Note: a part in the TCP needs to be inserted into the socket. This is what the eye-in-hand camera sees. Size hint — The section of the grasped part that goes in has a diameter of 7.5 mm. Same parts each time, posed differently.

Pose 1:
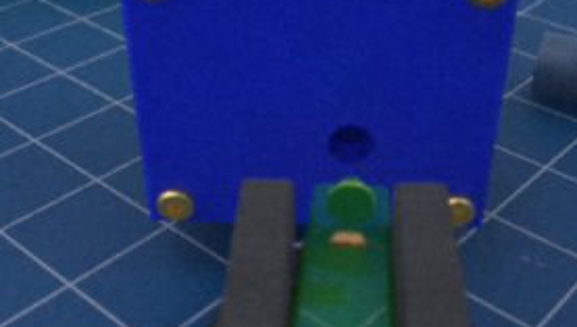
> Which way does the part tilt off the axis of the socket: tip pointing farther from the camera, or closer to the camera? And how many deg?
0°
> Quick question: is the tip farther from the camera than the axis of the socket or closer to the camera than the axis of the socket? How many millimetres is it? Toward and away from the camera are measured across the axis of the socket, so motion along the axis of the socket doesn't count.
0.0 mm
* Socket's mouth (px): (351, 144)
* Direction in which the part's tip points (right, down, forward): [0.05, -0.59, 0.81]
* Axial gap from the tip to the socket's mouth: 12.2 mm

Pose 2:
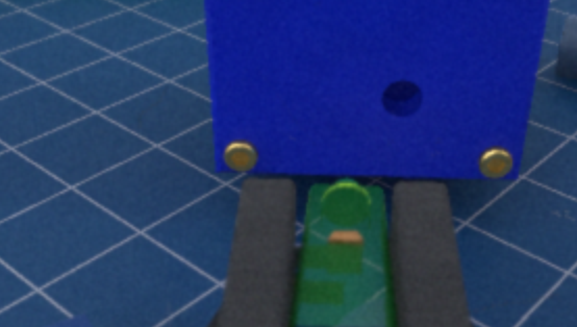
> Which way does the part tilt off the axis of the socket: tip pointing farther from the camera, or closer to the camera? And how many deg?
0°
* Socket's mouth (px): (402, 98)
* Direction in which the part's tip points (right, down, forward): [0.03, -0.57, 0.82]
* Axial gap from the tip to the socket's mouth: 29.9 mm

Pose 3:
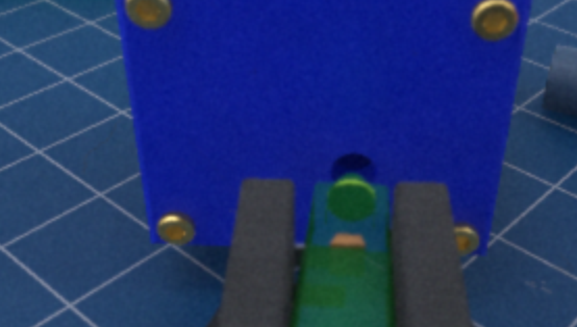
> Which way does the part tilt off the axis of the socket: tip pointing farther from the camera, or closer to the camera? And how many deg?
Closer, 1°
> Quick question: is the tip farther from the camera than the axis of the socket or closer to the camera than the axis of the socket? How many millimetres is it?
Closer, 3.2 mm
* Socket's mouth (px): (353, 172)
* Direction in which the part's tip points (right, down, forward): [0.06, -0.62, 0.78]
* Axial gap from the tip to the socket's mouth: 7.3 mm
